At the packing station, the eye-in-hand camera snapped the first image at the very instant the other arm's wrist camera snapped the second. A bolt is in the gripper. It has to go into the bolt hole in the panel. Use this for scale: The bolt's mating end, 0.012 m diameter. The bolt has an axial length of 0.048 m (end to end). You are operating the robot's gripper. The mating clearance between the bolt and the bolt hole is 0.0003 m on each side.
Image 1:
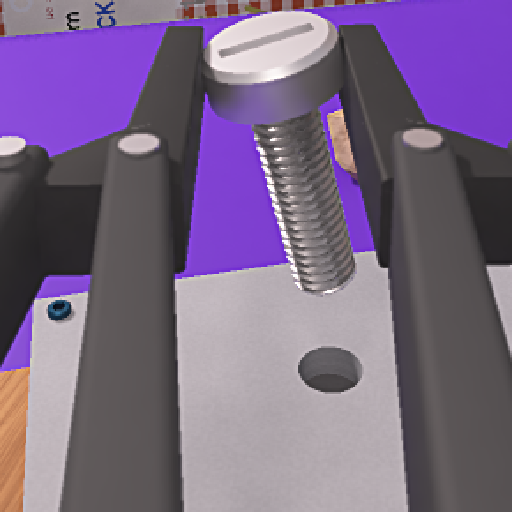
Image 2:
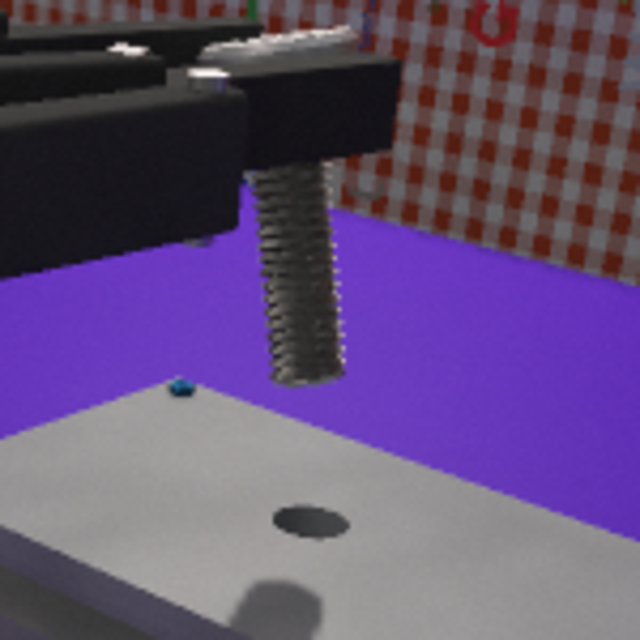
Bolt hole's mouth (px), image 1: (330, 369)
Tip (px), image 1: (325, 273)
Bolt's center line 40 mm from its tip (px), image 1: (277, 85)
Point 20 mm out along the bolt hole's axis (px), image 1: (332, 282)
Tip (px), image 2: (308, 378)
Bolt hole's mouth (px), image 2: (310, 522)
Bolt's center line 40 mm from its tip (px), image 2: (282, 101)
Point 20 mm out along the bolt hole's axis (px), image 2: (325, 404)
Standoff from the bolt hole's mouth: 24.1 mm
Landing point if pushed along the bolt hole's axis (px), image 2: (291, 521)
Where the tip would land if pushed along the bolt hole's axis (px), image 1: (323, 379)
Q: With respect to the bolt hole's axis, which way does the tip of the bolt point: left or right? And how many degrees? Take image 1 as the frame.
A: Right, 12°
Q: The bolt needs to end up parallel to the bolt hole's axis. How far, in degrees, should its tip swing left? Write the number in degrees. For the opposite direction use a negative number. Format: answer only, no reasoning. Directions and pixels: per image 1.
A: 12
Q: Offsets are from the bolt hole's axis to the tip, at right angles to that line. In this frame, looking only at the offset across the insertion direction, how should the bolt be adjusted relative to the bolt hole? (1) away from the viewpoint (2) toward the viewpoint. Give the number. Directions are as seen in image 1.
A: 1
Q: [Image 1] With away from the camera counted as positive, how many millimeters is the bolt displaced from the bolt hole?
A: -3.0 mm
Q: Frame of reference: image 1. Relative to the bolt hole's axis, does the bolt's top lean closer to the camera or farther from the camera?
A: Closer
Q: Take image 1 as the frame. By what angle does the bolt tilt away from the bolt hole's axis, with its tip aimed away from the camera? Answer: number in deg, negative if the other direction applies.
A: 6
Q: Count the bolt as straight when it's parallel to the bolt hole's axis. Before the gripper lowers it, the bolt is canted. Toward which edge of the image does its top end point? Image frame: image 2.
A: Left
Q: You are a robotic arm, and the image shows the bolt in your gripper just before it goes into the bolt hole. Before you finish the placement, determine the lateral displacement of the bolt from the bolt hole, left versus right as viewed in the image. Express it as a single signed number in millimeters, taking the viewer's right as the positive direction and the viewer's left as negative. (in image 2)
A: -3.2 mm
